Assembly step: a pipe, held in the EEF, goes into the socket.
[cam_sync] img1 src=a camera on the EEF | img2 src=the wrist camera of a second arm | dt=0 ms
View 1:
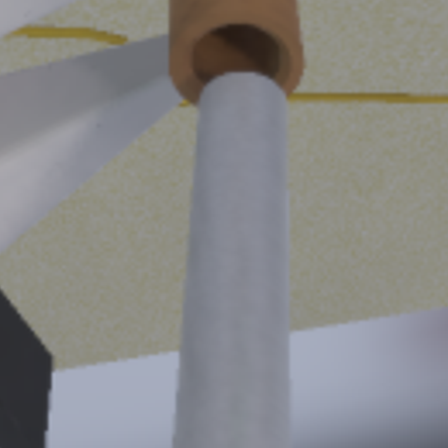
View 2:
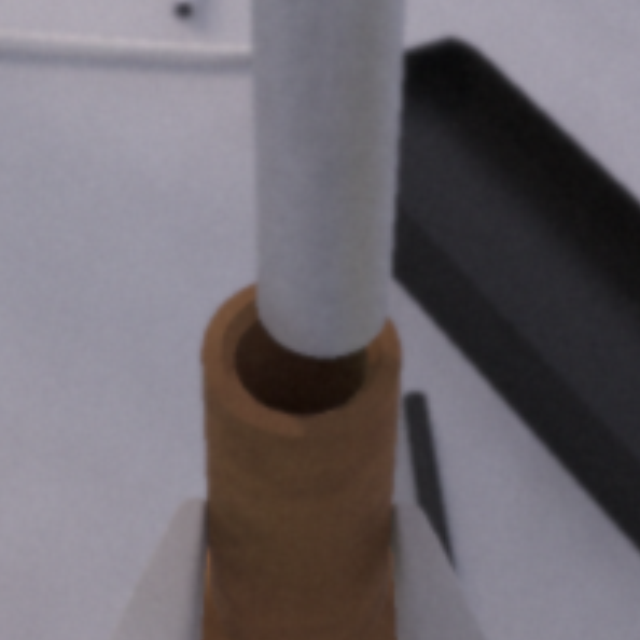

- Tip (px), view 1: (243, 105)
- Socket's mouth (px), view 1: (236, 65)
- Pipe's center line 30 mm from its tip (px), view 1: (235, 343)
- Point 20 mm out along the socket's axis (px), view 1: (243, 200)
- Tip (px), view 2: (322, 301)
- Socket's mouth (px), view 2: (301, 348)
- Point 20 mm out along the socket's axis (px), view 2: (303, 134)
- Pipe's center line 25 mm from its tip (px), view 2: (327, 24)
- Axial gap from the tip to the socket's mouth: 5 mm
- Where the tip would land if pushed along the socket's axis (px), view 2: (321, 349)
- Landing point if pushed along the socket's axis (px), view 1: (241, 75)
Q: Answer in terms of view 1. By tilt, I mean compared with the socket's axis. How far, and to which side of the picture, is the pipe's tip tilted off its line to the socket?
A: 4° to the right
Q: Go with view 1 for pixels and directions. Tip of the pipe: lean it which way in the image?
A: Left
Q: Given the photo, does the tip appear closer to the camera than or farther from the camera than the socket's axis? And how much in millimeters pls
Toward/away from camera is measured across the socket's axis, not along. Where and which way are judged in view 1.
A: Farther, 1 mm
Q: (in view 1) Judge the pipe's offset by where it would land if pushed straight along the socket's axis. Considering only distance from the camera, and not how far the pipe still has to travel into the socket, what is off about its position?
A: It is too far from the camera
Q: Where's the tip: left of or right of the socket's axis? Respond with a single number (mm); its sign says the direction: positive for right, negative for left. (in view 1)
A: 0
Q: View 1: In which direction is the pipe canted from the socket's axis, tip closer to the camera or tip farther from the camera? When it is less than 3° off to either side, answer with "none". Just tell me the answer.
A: none
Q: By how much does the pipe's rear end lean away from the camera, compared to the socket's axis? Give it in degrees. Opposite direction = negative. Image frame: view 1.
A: 1
